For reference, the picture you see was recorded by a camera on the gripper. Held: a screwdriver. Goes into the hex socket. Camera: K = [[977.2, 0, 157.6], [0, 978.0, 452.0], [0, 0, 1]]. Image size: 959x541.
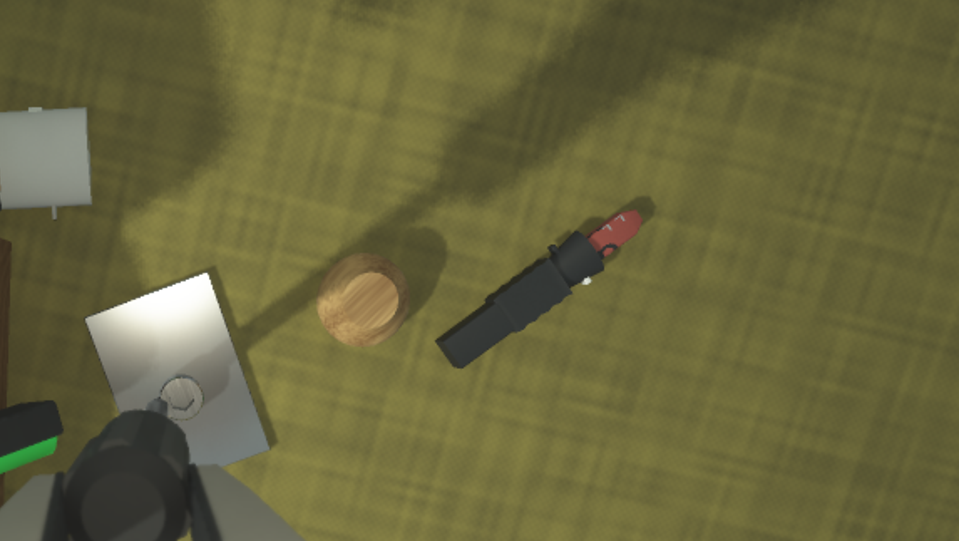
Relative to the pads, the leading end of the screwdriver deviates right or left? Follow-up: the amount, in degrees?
Right, 5°

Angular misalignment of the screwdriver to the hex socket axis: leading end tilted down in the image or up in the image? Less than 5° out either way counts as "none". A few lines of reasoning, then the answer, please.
Leading end at [158, 408]
50 mm back along its center line: [148, 438]
If it were straight, that would be at [158, 434]
The difference has a component of 4.0 px down in the image
At about 4.78 px/mm, that's 4.0 / 4.78 = 0.8 mm
Its back end leans asin(0.8 / 50) = 1° that way, so its leading end points up in the image
Final answer: none

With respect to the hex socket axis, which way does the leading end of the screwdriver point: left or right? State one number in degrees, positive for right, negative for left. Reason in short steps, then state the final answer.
Leading end at [158, 408]
50 mm back along its center line: [148, 438]
If it were straight, that would be at [158, 434]
The difference has a component of 10.4 px left
At about 4.83 px/mm, that's 10.4 / 4.83 = 2.2 mm
Its back end leans asin(2.2 / 50) = 3° that way, so its leading end points right
Final answer: 3

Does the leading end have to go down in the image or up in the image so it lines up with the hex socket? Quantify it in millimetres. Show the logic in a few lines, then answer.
Leading end at [158, 408], hex socket at [181, 398]
Gap along the axis ≈ 0.3 mm
Pushed straight in, it lands at [158, 408]
Its miss has a component of 9.3 px down in the image
Scale that way ≈ 3.87 px/mm
Offset = 9.3 / 3.87 = 2.4 mm
Final answer: Up, 2.4 mm

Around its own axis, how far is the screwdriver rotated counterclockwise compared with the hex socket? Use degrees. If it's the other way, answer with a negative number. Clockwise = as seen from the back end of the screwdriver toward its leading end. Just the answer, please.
-17

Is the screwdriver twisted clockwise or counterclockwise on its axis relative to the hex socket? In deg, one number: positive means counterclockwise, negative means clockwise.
-17
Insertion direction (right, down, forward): [0.00, -0.15, 0.99]
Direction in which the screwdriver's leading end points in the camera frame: [0.04, -0.17, 0.98]
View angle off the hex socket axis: 6°
